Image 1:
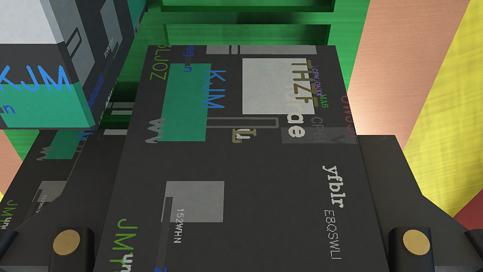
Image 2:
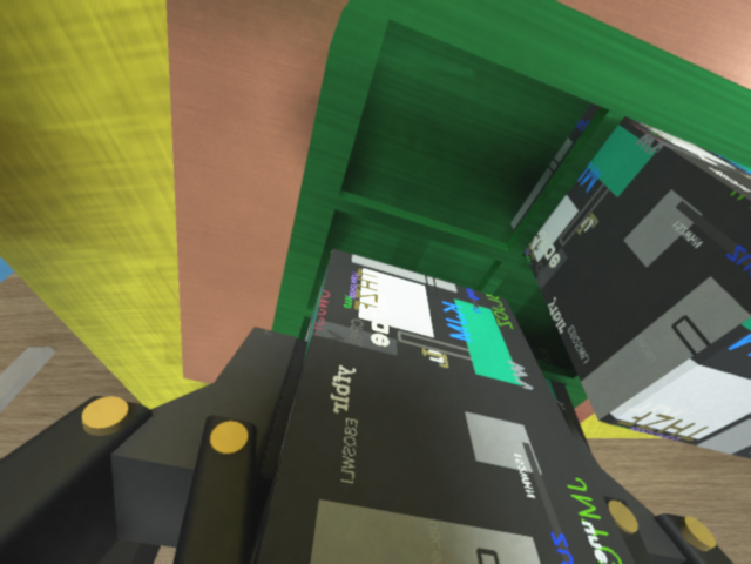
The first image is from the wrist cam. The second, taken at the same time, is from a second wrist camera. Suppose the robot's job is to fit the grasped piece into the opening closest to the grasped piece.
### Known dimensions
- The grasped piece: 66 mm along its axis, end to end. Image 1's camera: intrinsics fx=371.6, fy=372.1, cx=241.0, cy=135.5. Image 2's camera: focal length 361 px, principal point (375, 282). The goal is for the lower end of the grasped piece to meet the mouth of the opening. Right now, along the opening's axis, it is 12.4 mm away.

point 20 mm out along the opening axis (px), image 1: (247, 120)
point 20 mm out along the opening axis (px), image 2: (396, 338)
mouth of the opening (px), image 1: (246, 78)
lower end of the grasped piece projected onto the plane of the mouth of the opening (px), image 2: (397, 296)
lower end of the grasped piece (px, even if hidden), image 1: (241, 94)
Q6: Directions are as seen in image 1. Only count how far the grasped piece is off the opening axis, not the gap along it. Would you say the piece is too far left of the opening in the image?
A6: Yes
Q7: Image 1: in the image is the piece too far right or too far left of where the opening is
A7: too far left
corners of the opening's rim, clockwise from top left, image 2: (334, 209), (502, 261), (443, 344), (306, 308)
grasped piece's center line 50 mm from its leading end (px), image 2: (409, 527)
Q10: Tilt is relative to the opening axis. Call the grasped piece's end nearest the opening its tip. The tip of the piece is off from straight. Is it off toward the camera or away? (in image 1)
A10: toward
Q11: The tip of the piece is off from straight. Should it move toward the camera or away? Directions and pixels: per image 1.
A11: away
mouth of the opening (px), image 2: (397, 286)
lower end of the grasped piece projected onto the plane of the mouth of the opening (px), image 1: (241, 69)
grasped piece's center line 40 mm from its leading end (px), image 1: (241, 223)
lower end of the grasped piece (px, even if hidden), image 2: (397, 326)
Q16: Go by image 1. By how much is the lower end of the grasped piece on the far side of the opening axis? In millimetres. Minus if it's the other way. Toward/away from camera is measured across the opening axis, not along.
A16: -3
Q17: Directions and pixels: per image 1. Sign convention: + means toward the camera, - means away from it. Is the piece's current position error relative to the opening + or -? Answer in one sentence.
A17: The error is +.
